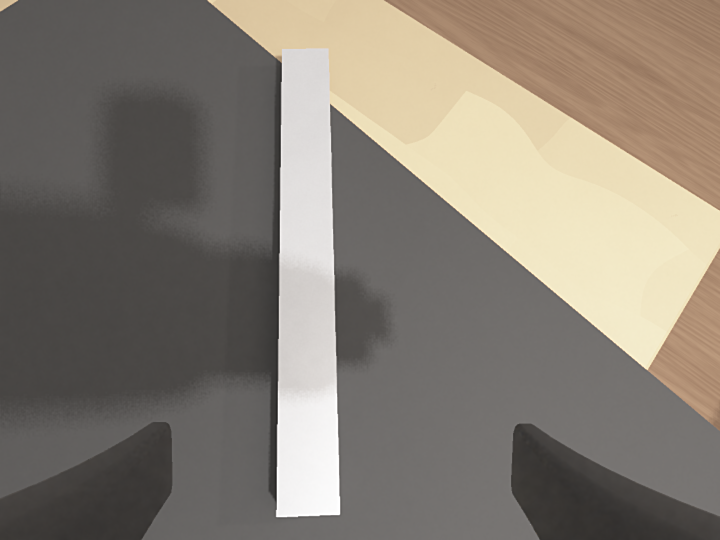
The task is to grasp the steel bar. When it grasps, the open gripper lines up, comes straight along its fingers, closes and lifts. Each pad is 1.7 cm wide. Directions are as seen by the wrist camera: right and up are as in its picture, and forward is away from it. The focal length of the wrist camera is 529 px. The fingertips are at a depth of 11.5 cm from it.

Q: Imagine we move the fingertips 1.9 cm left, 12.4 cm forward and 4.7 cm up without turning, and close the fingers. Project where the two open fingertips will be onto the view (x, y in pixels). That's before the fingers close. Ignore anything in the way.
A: (227, 255) and (391, 257)

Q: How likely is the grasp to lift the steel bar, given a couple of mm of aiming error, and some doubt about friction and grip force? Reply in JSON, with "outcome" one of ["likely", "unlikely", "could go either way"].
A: {"outcome": "likely"}

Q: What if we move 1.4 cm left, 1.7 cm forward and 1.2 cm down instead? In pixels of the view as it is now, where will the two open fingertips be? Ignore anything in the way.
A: (141, 480) and (438, 481)

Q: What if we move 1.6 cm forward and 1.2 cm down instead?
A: (194, 482) and (493, 482)

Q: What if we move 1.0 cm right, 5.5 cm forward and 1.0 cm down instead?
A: (263, 428) and (492, 429)

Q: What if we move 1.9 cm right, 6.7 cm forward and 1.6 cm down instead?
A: (295, 435) and (509, 436)

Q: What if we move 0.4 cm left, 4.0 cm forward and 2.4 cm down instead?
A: (208, 489) and (460, 489)

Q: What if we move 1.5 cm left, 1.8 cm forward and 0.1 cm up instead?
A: (137, 429) and (431, 430)

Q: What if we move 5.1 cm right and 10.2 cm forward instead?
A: (386, 369) and (565, 370)
